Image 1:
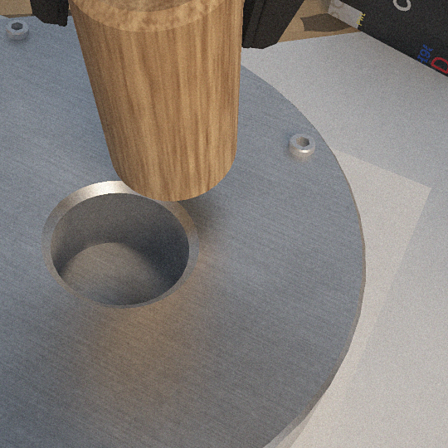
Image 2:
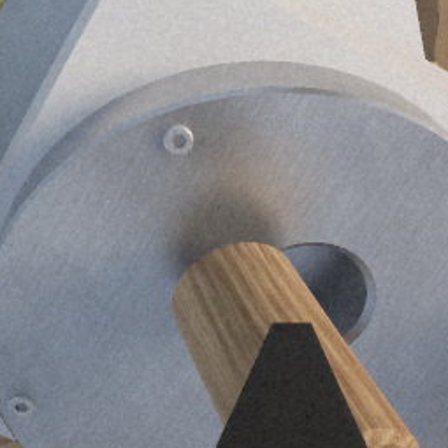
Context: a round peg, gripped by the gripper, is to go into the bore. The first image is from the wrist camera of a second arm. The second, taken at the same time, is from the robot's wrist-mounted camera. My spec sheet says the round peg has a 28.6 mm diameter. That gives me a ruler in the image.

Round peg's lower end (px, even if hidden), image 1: (173, 148)
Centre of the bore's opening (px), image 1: (120, 240)
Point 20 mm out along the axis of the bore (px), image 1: (123, 181)
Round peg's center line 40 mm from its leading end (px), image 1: (160, 34)
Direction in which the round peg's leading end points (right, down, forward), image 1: [0.12, 0.38, 0.92]
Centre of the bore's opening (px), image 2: (306, 305)
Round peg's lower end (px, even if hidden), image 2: (231, 289)
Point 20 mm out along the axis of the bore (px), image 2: (323, 350)
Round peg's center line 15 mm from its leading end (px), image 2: (255, 331)
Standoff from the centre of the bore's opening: 9.8 mm
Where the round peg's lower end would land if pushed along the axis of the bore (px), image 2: (226, 268)
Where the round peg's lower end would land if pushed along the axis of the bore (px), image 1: (169, 177)

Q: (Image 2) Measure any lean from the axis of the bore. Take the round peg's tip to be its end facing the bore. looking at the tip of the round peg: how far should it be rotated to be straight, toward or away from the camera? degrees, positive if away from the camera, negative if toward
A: +12°

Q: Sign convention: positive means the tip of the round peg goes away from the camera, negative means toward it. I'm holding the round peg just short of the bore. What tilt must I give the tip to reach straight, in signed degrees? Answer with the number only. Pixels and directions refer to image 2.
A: 12

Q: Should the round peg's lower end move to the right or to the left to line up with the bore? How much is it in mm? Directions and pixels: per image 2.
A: Right, 15.6 mm

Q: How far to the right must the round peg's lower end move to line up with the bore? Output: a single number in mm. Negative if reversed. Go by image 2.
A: 15.6

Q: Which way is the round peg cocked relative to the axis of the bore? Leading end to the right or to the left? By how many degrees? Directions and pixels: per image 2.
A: Left, 11 degrees

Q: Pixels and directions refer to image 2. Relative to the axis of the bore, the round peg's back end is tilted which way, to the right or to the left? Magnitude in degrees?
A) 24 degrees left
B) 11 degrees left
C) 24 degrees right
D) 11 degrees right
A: D

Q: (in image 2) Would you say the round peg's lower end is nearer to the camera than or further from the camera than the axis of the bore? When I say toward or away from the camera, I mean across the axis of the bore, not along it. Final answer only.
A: Nearer

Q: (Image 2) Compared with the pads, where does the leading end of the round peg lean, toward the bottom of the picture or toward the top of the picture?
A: Up

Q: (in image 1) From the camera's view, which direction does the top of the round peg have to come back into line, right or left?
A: Right

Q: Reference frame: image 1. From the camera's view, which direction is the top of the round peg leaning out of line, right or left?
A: Left
